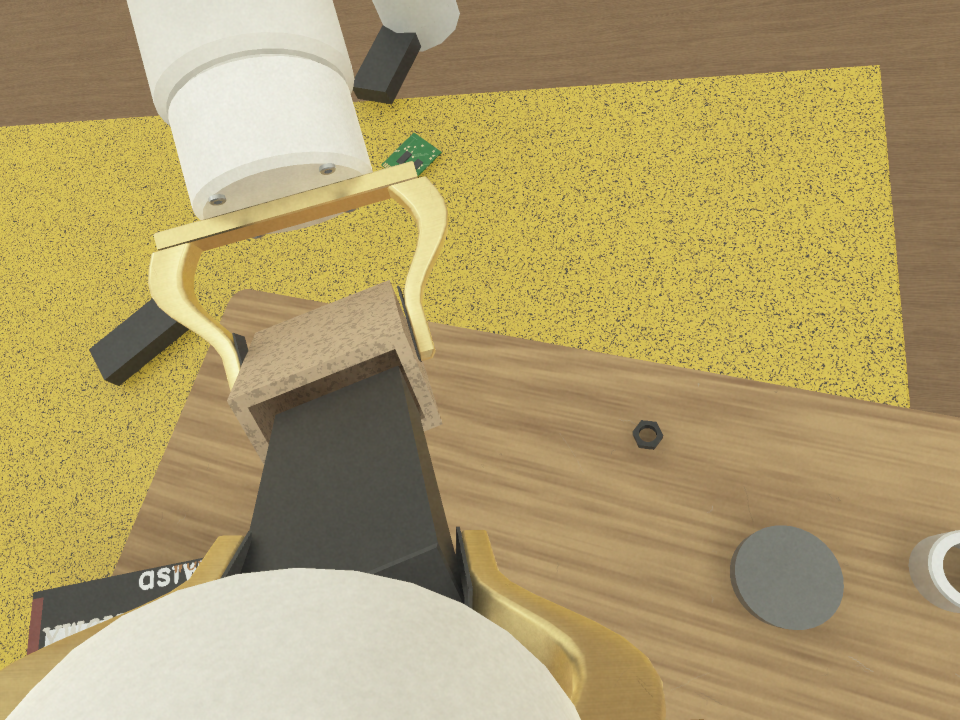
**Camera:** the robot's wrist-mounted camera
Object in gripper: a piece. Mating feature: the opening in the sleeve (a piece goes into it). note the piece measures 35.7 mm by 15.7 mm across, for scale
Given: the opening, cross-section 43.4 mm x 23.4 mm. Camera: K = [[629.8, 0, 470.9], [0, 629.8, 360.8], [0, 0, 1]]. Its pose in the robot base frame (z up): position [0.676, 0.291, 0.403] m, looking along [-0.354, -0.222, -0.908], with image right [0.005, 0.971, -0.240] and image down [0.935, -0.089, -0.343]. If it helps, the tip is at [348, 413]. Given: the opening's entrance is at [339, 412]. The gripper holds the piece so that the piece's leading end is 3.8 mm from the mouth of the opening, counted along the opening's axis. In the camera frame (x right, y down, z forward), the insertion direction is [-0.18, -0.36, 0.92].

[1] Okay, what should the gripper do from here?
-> It's lined up and straight, so push it straight in.
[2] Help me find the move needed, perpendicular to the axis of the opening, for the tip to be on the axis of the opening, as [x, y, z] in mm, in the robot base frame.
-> [1.5, -2.8, 0.0]
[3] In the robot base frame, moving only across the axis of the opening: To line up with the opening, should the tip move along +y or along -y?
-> -y
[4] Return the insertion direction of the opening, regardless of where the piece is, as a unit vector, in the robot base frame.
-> [-0.66, -0.35, -0.67]
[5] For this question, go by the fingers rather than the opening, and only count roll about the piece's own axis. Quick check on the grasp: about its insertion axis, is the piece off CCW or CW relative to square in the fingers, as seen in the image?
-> CCW
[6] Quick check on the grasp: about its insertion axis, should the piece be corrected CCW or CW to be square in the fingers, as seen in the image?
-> CW
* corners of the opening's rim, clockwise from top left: [247, 407], [395, 348], [425, 417], [285, 474]
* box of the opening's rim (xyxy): [247, 348, 425, 474]
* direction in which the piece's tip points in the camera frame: [-0.19, -0.36, 0.92]
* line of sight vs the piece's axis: 25°
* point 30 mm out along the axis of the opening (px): [338, 466]
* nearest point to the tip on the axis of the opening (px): [339, 418]
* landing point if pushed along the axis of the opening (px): [348, 407]
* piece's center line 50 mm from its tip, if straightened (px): [350, 518]
